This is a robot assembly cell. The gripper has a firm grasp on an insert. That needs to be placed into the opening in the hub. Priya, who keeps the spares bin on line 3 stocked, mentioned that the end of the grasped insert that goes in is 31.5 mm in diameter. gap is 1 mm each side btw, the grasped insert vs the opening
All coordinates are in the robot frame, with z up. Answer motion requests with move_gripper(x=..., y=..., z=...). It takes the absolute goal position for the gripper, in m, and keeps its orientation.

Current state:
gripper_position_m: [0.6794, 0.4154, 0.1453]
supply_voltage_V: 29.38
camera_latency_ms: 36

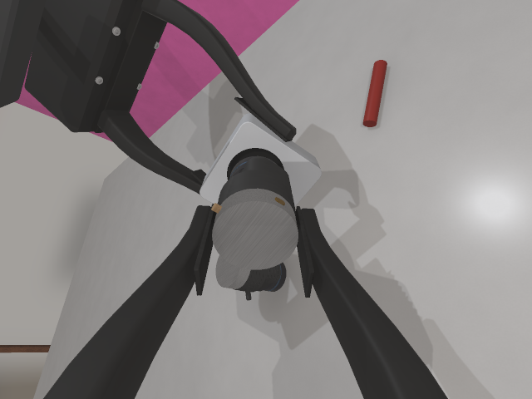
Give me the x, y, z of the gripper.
[0.6794, 0.4154, 0.1453]

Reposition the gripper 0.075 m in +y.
move_gripper(x=0.6794, y=0.4904, z=0.1453)

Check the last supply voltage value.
29.38 V
